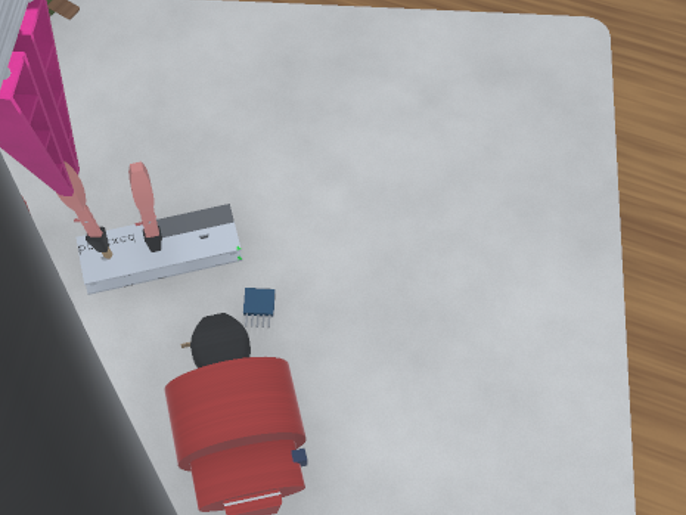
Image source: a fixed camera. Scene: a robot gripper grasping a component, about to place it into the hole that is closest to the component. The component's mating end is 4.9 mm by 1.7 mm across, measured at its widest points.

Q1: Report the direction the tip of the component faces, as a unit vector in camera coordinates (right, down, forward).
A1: [0.19, 0.53, 0.82]
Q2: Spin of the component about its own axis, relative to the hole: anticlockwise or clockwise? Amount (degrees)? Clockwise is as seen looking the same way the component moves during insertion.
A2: Unclear from this view: probably between 39° clockwise and 2° clockwise. A closer look or another angle would help.
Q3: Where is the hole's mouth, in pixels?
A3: (106, 258)
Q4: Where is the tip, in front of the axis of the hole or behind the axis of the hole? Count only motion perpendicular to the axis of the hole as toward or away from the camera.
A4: in front
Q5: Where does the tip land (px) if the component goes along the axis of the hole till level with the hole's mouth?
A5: (109, 260)
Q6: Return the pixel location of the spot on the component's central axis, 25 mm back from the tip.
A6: (93, 231)
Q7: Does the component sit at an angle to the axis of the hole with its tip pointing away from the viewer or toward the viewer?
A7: toward
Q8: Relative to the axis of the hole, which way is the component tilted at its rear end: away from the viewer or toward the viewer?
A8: away
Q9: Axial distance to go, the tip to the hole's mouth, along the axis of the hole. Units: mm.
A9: 2 mm
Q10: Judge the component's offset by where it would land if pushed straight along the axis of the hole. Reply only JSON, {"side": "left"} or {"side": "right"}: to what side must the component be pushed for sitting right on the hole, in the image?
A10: {"side": "left"}
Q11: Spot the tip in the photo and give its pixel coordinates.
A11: (108, 258)
